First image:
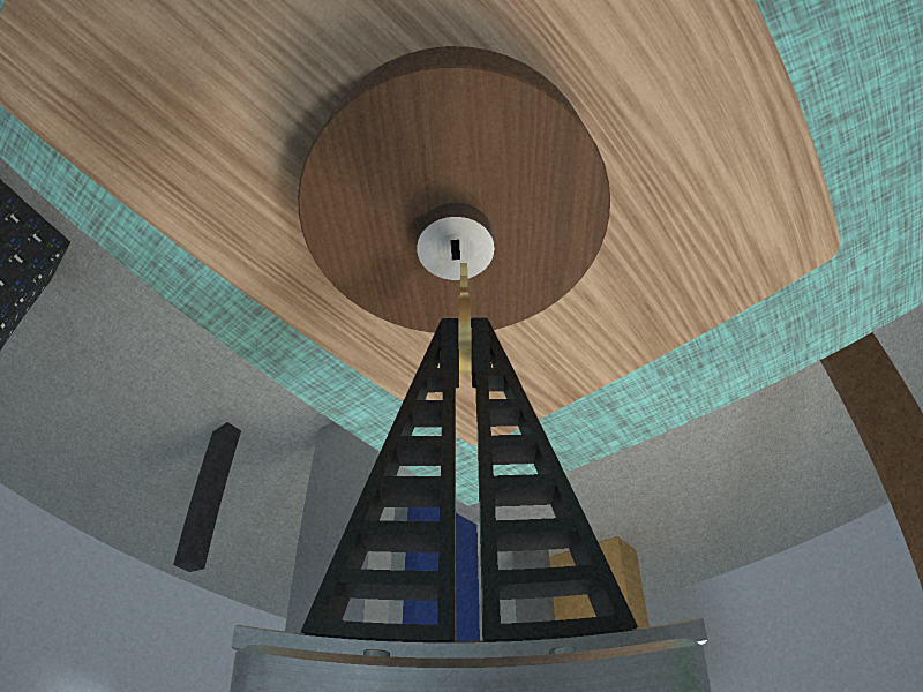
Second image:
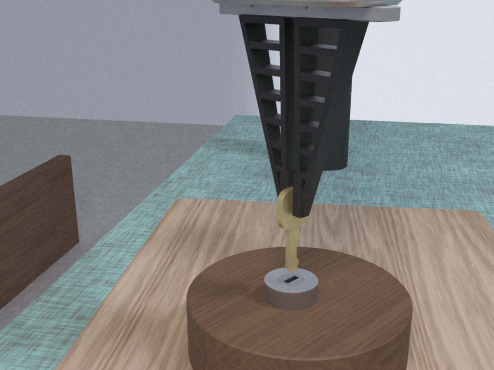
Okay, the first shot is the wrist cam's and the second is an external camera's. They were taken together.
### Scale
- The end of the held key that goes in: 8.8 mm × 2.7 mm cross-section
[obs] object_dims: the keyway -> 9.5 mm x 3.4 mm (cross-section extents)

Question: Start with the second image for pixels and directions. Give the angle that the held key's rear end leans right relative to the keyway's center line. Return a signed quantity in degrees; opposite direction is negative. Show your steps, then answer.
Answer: Tip at (292, 271)
30 mm back along its center line: (293, 220)
If it were straight, that would be at (293, 220)
The difference has a component of 0.0 px right
At about 1.9 px/mm, that's 0.0 / 1.9 = 0.0 mm
Its rear end leans asin(0.0 / 30) = 0° that way
Final answer: 0
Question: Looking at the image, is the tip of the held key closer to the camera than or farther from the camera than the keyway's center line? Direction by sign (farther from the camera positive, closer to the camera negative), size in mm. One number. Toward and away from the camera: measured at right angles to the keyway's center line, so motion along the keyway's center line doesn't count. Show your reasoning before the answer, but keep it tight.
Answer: The second image: tip at (292, 271), keyway at (291, 279)
The first image: tip at (463, 265), keyway at (455, 249)
Let g be the gap along the axis, d the offset away from the second image's camera, and s the offset to the right in the second image
s ≈ 0.6 mm
In the second image it looks 4.6 mm out along the axis: 0.88 g + 0.47 d = 4.6
In the first image it looks 6.1 mm out along the axis: 0.56 g - 0.59 d - 0.58 s = 6.1
Solving: g = 7.3 mm, d = -4.0 mm
Final answer: -4.0
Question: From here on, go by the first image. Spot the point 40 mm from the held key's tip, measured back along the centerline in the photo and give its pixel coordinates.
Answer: (464, 339)
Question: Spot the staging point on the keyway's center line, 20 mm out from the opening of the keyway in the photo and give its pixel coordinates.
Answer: (455, 281)
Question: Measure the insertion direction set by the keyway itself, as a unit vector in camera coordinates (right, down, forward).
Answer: [-0.01, -0.71, 0.70]
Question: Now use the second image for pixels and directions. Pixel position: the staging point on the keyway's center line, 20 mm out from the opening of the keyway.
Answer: (292, 246)
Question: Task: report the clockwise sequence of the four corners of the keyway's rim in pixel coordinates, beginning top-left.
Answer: (283, 281), (294, 275), (299, 277), (287, 283)
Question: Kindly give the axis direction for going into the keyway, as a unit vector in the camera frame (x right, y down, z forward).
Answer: [0.00, 0.95, 0.32]
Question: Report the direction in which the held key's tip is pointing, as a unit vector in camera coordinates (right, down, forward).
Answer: [0.00, 0.95, 0.32]
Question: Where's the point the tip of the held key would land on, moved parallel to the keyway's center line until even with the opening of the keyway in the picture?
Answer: (292, 283)
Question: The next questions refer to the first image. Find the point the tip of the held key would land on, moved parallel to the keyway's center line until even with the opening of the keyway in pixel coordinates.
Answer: (463, 254)
